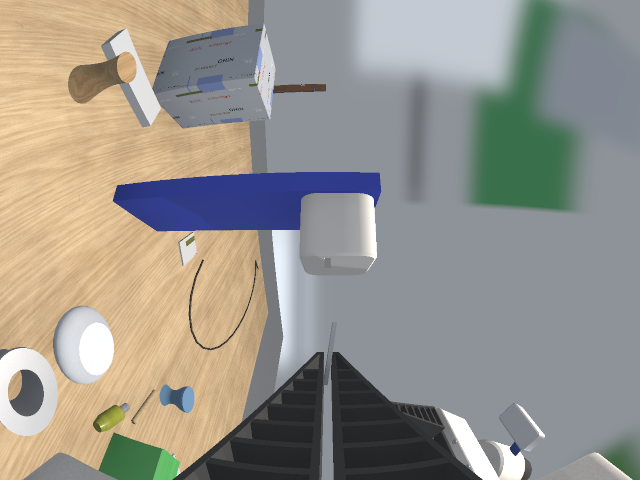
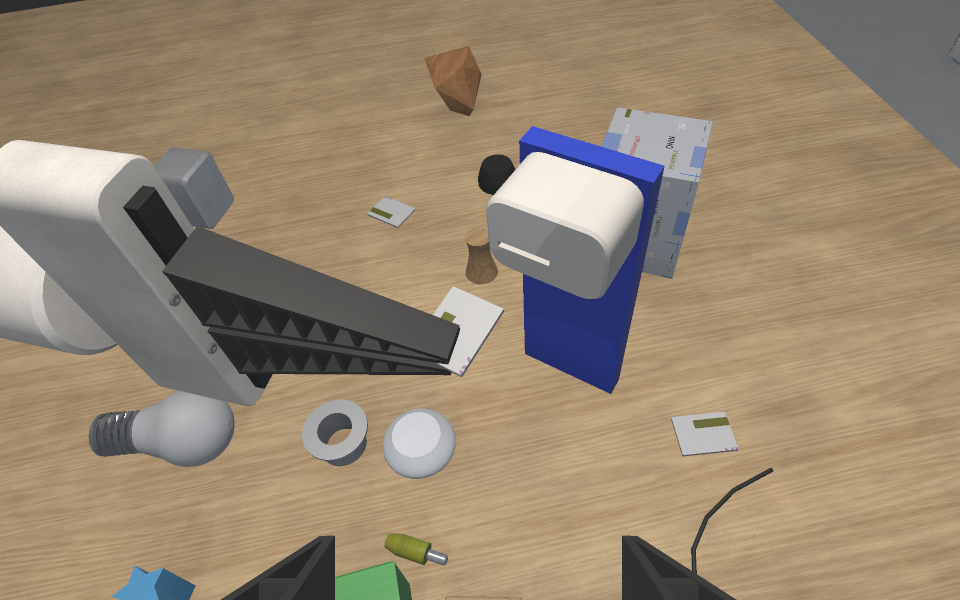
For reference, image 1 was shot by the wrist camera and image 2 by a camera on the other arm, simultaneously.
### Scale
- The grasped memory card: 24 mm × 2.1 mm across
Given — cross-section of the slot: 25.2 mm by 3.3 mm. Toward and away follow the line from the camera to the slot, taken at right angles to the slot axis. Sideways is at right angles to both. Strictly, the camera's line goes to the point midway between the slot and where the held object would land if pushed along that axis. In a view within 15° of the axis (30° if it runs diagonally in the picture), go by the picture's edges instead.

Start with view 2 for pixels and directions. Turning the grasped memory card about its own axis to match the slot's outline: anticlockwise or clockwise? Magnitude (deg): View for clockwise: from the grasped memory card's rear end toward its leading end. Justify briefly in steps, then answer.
Across its leading end, its midline runs from (453, 287) to (504, 309)
Matched to the slot, that would run from (453, 287) to (504, 309)
So it's rolled about 0°
So: 0°

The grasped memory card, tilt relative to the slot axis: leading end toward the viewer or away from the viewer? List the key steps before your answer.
If it were straight, the grasped memory card would be seen about 60° from end-on
It's seen about 68° from end-on
Its rear end leans 68 - 60 = 8° away from the viewer, so its leading end points toward the viewer
So: Toward

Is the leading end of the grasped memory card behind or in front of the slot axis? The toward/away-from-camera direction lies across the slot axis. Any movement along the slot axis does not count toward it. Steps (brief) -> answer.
View 2: leading end at (478, 298), slot at (523, 253)
View 1: leading end at (334, 322), slot at (327, 263)
Let g be the gap along the axis, d the offset away from view 2's camera, and s the offset to the right in view 2
s ≈ -3.5 mm
In view 2 it looks 25.0 mm out along the axis: 0.81 g + 0.59 d = 25.0
In view 1 it looks 3.7 mm across the axis (right is positive): -0.9 d - 0.43 s = 3.7
Solving: g = 32.6 mm, d = -2.4 mm
So: In front

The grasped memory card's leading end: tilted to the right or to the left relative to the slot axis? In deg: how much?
Left, 3°

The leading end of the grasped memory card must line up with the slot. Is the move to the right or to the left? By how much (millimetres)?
Right, 3.5 mm

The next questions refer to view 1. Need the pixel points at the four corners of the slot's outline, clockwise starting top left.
(324, 257), (330, 257), (330, 268), (324, 268)

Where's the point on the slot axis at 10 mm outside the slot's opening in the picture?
(327, 281)

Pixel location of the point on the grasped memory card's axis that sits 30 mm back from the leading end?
(326, 377)

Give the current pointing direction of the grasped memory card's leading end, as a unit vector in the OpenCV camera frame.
[0.15, -0.95, 0.29]

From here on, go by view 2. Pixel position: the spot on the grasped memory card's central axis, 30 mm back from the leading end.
(438, 358)

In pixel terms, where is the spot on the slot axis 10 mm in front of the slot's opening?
(511, 268)

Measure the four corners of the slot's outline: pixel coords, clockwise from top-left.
(497, 240), (549, 261), (549, 266), (498, 246)

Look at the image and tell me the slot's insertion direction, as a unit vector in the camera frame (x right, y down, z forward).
[0.53, -0.69, 0.49]

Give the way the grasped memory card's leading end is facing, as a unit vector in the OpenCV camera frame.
[0.51, -0.77, 0.37]

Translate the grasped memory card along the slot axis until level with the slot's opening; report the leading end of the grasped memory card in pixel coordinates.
(518, 245)

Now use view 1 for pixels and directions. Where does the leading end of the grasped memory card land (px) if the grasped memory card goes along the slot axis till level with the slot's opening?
(334, 262)

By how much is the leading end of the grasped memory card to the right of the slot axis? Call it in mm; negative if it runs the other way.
3.7
